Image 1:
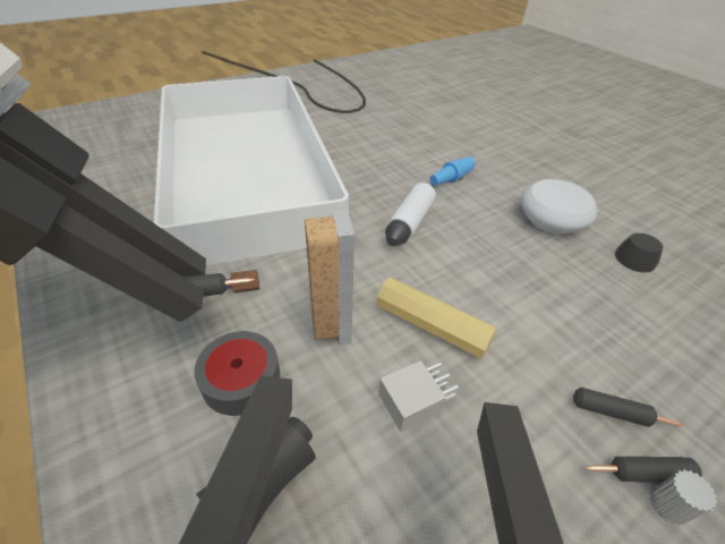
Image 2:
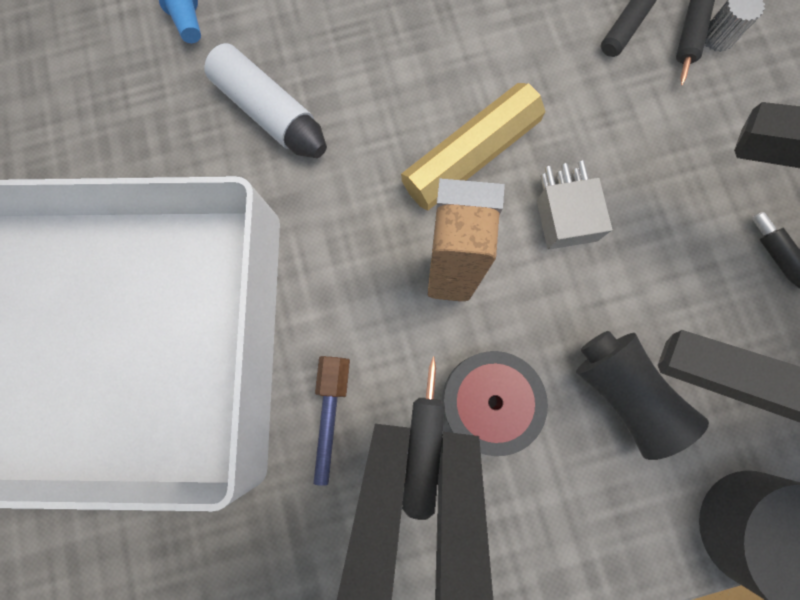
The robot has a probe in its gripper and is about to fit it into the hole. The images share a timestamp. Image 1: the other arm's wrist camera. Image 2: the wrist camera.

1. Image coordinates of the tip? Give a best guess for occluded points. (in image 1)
[254, 279]
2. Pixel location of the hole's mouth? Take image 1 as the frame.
[309, 278]
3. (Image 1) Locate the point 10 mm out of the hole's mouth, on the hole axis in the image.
[291, 280]
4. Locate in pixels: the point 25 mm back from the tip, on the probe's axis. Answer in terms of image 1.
[206, 285]
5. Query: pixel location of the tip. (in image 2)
[433, 356]
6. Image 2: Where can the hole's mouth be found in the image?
[450, 279]
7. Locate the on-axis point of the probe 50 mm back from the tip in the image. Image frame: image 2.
[419, 500]
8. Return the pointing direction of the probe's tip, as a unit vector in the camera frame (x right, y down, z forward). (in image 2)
[0.11, -0.98, 0.17]
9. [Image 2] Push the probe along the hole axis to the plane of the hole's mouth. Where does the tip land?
[441, 278]
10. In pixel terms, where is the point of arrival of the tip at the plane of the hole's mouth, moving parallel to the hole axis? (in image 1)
[308, 273]
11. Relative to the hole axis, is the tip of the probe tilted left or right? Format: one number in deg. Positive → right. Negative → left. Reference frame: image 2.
0
